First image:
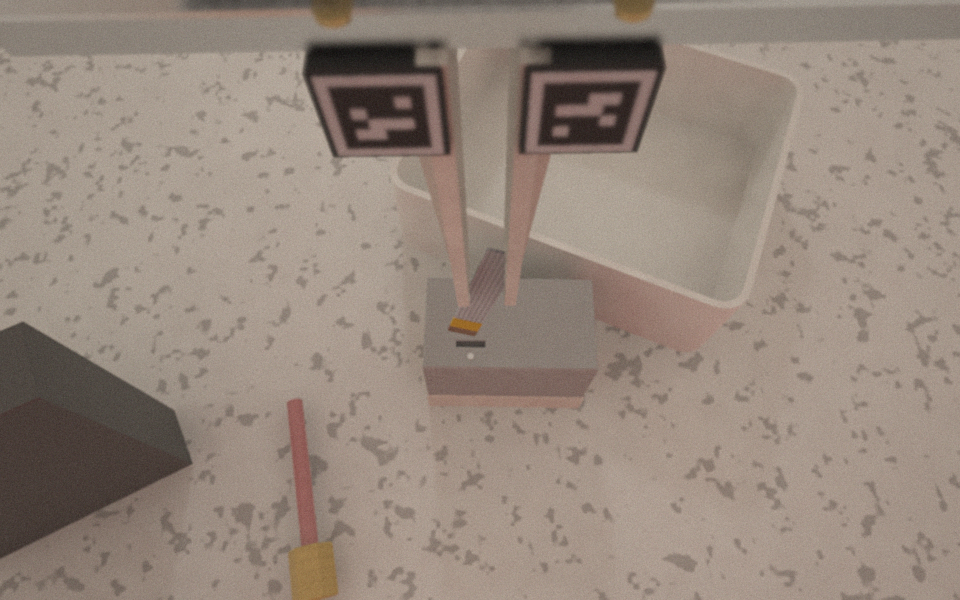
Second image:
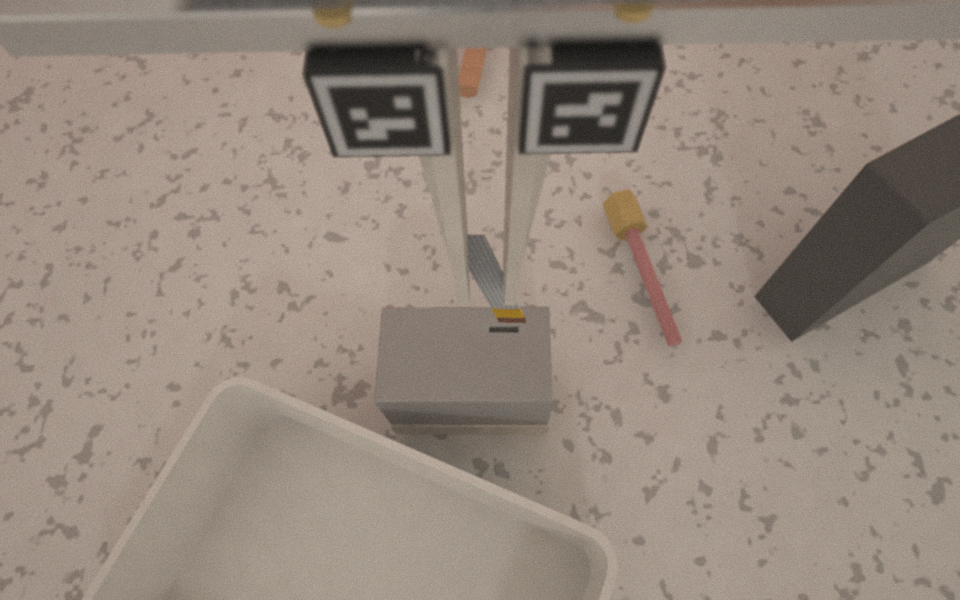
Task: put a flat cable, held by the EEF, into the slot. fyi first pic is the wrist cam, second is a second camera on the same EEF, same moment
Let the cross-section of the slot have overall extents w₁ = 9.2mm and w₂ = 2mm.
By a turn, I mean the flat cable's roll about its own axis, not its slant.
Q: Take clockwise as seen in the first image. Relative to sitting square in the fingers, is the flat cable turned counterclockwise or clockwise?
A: clockwise

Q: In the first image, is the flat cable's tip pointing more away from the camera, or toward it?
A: away

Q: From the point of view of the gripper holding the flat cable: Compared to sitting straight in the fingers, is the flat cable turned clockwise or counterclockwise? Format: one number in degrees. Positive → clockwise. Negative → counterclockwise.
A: 8
